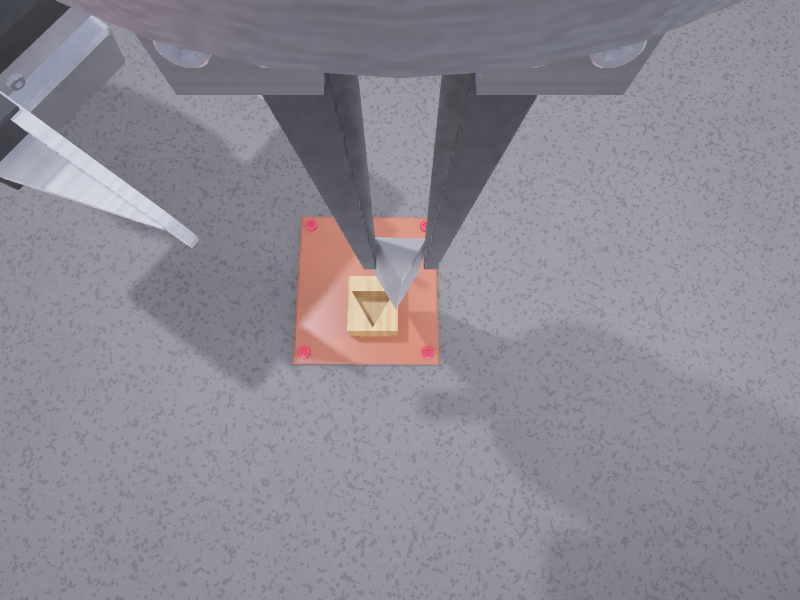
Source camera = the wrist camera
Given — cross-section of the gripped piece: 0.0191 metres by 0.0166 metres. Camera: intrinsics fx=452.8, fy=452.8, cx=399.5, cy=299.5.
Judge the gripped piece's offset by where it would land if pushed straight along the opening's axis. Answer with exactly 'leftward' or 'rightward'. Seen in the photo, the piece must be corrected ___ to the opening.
leftward
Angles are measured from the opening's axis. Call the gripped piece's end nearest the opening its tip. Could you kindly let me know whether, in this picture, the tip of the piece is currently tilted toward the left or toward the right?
The tip is tilted toward the left.
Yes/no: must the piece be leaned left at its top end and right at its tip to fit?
yes
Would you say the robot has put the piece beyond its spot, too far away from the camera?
Yes
